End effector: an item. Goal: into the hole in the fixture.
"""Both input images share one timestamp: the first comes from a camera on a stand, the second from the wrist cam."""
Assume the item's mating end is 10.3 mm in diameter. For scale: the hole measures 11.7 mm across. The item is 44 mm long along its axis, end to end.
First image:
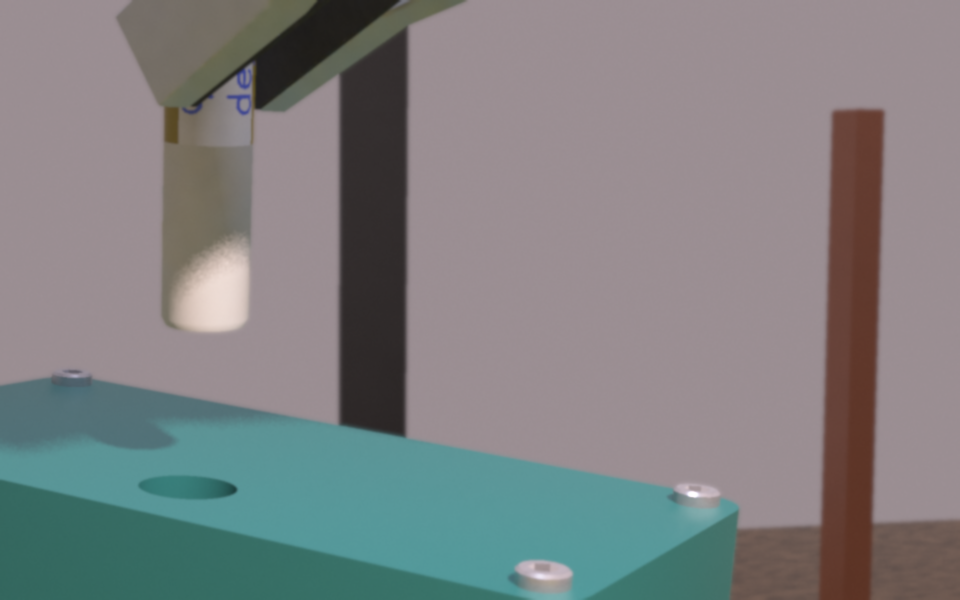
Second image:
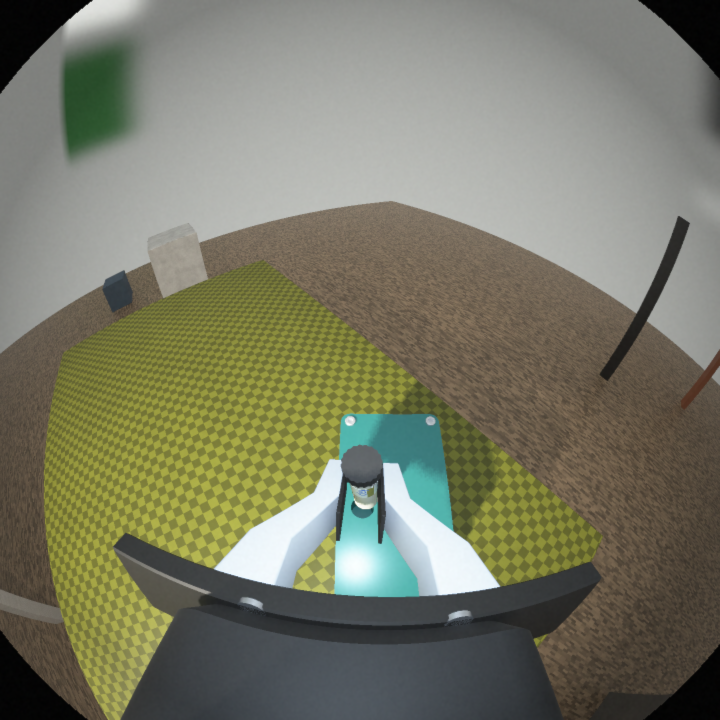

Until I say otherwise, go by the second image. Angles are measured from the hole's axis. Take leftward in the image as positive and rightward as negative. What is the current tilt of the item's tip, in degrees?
-3.9°
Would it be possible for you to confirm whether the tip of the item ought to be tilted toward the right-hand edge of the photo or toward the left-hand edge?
It ought to be tilted toward the left-hand edge.
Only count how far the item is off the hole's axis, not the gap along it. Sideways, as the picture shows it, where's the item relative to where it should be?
Too far right
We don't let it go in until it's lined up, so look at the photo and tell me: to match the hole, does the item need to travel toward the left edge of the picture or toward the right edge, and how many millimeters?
Toward the left edge, 1.2 mm
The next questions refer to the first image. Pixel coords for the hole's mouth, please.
(188, 487)
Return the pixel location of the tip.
(205, 324)
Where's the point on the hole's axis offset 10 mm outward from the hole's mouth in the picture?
(193, 404)
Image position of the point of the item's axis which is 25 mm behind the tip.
(209, 112)
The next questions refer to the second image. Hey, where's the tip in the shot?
(366, 498)
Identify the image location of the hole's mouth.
(362, 507)
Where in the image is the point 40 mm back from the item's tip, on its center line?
(362, 468)
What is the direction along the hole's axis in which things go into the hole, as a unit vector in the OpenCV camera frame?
[-0.03, 0.66, 0.75]
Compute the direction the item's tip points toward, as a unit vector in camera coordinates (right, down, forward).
[0.03, 0.67, 0.74]
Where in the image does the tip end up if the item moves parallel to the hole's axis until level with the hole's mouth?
(364, 507)
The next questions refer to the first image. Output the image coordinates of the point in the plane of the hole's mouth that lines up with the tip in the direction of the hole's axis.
(194, 485)
